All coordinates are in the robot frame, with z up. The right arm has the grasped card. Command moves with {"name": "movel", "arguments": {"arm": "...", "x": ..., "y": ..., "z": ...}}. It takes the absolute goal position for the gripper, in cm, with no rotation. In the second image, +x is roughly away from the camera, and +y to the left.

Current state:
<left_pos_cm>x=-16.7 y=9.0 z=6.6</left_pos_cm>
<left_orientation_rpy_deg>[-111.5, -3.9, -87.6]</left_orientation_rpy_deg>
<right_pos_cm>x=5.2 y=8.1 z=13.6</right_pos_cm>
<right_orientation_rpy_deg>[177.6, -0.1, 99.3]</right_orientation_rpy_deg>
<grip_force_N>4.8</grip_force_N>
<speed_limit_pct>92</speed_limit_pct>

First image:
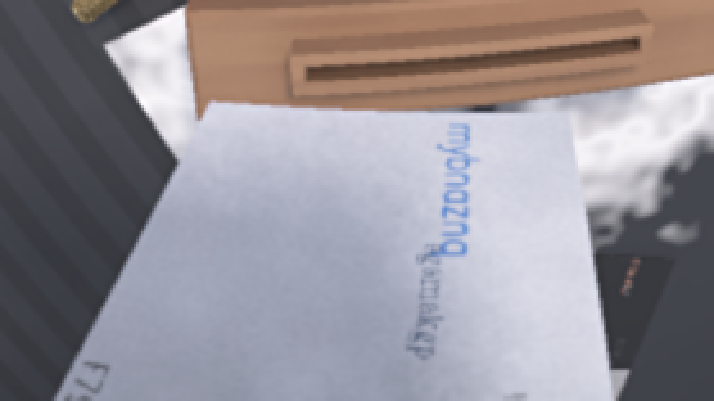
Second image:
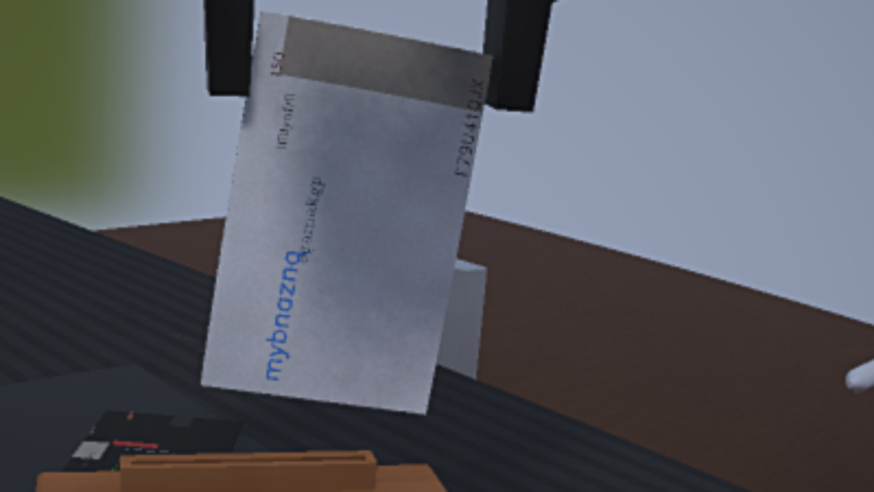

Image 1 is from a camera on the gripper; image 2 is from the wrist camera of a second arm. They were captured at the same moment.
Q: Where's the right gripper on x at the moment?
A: 5.2
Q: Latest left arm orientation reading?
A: [-111.5, -3.9, -87.6]
